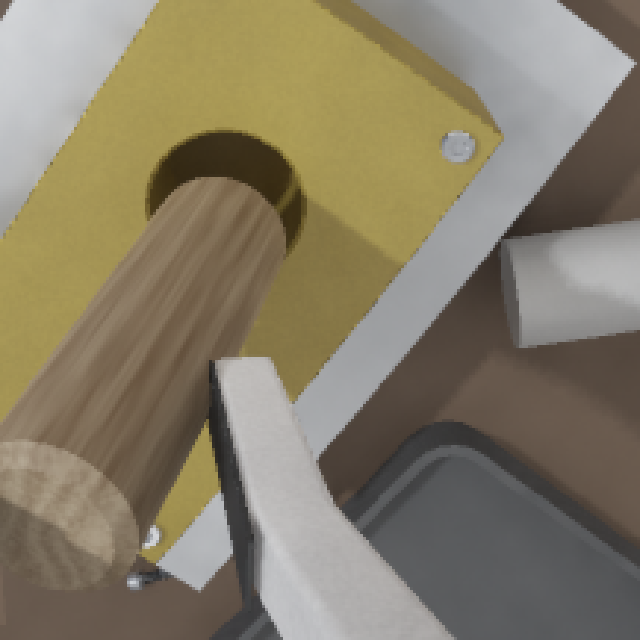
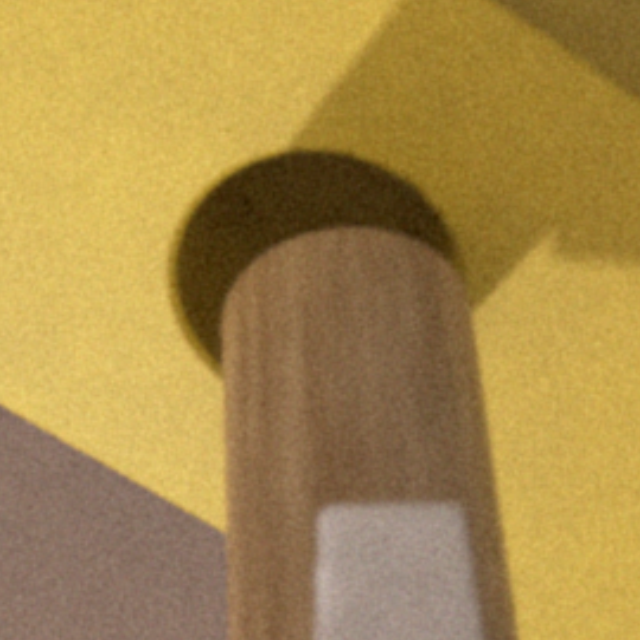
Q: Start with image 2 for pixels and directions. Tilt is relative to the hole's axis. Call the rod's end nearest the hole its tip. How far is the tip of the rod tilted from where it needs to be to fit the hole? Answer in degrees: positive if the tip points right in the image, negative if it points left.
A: -8.6°
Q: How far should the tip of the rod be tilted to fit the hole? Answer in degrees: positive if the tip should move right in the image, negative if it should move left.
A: +8.6°
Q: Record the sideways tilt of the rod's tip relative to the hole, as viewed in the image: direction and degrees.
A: Left, 8.6°
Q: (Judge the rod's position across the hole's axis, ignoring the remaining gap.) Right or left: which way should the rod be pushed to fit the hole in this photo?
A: It should be pushed to the left.
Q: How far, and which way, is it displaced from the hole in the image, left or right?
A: 2.7 mm right
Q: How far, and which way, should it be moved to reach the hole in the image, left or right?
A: 2.7 mm left
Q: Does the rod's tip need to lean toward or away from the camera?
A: It needs to lean away from the camera.
